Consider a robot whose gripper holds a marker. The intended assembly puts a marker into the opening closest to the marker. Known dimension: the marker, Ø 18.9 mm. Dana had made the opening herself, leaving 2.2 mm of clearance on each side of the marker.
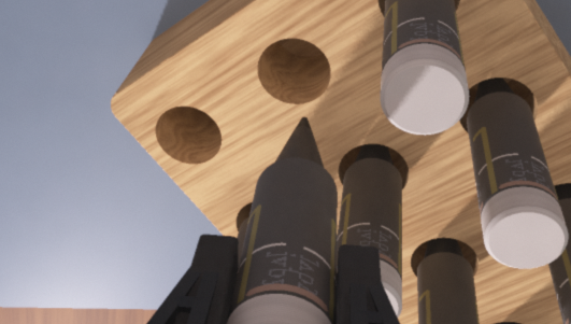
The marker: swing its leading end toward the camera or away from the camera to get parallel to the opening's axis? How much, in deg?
Toward, 6.4 degrees

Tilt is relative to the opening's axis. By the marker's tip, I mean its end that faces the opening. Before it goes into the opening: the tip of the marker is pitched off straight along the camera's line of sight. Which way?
Away from the lens

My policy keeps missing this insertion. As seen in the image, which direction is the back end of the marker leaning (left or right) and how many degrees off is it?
Right, 2.5 degrees

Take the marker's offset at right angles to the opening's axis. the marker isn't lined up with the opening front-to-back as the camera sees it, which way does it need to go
back, away from the camera

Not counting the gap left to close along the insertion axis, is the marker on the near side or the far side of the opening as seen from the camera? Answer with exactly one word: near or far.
near
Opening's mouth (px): (293, 72)
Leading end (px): (304, 119)
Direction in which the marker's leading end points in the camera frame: [0.11, -0.41, 0.90]
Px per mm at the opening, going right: 3.2
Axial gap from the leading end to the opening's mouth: 0.0287 m
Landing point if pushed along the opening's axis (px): (315, 72)
